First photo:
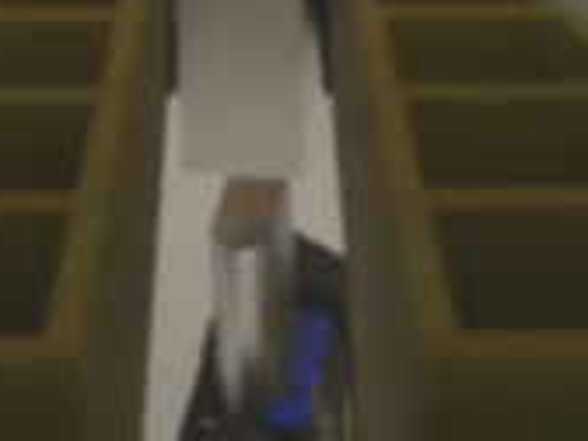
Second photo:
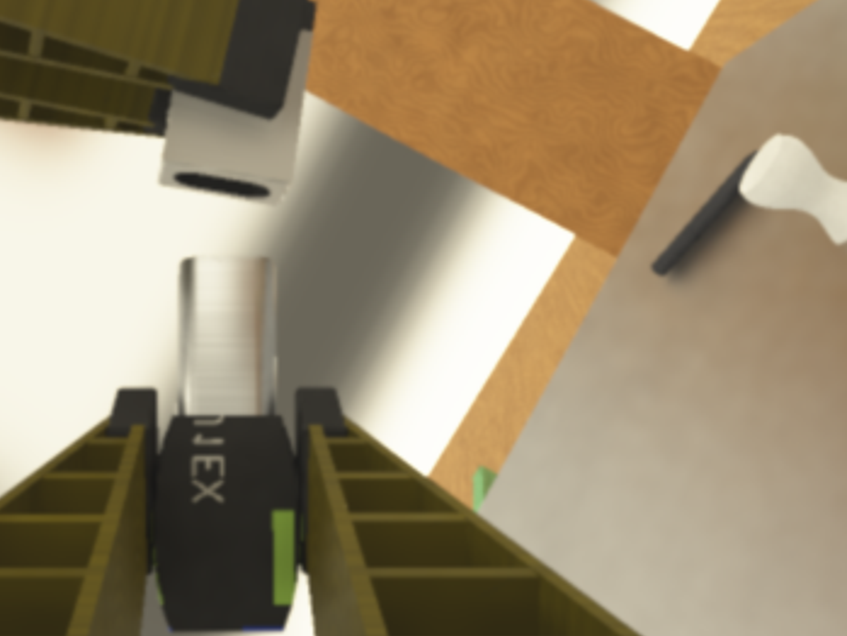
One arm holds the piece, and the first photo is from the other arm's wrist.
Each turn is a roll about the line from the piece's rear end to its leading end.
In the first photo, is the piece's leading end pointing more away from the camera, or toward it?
Toward
